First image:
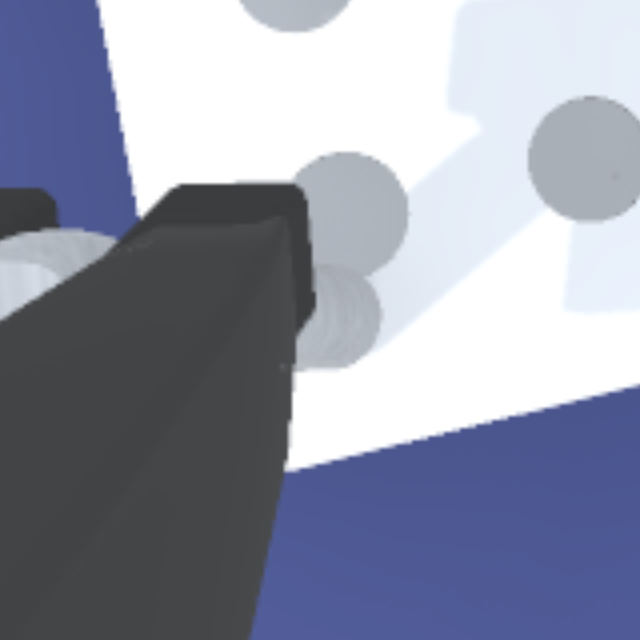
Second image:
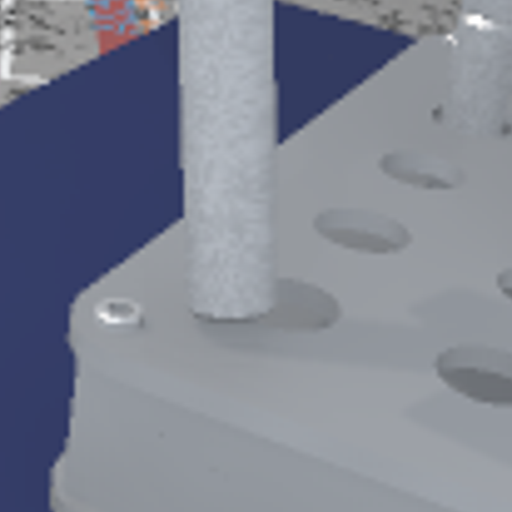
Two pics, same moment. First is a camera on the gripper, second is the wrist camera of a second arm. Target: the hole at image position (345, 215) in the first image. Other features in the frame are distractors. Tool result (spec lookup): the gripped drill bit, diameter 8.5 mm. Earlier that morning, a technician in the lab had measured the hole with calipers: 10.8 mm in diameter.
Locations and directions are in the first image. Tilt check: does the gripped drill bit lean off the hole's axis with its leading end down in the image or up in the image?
Down
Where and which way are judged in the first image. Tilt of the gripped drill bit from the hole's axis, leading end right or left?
Right
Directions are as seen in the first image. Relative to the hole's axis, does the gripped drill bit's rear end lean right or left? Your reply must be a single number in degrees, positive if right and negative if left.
-13
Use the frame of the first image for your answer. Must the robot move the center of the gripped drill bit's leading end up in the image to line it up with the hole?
Yes
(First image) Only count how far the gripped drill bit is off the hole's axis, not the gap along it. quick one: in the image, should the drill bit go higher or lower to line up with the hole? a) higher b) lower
a
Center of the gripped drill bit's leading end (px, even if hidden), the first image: (333, 317)
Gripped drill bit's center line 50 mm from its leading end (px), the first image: (136, 306)
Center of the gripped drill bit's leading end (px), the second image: (231, 312)
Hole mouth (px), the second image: (286, 303)
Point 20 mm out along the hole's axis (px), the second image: (319, 112)
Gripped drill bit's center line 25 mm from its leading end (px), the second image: (226, 45)
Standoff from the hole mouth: 2 mm
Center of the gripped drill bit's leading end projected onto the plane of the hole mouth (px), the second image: (228, 326)
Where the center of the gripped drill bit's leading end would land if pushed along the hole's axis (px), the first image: (334, 317)
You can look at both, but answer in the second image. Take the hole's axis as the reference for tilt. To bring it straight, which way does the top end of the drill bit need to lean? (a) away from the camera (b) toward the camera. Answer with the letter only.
b
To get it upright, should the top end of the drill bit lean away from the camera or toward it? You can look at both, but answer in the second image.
toward
